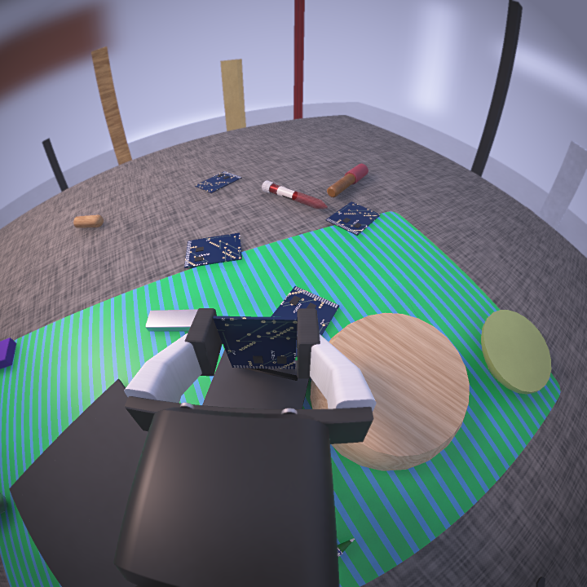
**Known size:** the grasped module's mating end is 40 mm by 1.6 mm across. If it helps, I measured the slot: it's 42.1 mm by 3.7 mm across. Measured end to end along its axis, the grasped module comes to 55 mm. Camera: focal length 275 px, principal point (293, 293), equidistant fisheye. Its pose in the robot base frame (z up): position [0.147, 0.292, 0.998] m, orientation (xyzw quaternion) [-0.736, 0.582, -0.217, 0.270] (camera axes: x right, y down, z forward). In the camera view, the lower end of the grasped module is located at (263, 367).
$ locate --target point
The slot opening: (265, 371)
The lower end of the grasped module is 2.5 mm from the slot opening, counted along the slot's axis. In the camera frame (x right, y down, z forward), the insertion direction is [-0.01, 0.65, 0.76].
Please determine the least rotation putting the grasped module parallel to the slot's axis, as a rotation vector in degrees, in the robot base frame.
[0, 0, 0]

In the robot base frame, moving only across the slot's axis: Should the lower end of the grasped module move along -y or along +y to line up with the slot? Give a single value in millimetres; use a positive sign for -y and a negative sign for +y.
+1.4

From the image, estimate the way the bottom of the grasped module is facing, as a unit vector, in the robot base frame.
[0.00, 0.01, -1.00]

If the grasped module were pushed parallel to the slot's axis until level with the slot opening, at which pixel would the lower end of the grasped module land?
(263, 369)

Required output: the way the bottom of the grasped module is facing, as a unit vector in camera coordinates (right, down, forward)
[-0.01, 0.65, 0.76]

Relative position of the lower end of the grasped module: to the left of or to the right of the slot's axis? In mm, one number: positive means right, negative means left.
-0.9

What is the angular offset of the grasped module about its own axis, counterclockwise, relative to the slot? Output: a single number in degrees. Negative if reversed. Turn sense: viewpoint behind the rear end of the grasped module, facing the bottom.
+13

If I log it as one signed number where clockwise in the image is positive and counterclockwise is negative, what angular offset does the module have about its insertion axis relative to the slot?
-13°
